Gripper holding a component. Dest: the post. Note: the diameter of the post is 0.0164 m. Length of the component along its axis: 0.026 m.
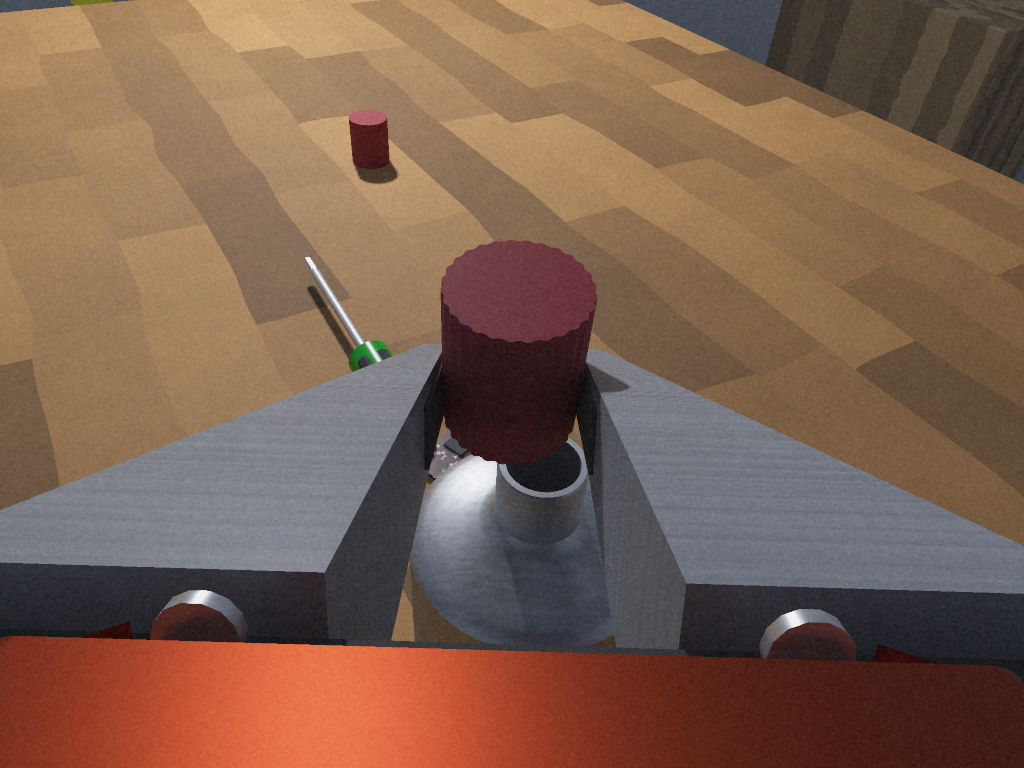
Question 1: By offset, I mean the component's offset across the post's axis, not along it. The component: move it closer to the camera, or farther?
Farther

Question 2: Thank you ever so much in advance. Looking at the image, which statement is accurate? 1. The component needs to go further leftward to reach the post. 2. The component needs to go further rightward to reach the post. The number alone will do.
2

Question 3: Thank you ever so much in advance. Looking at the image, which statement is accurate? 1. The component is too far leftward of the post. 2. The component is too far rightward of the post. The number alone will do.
1

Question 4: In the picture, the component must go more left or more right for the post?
More right

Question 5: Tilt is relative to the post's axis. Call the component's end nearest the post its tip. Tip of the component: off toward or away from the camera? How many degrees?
Away, 5.4°
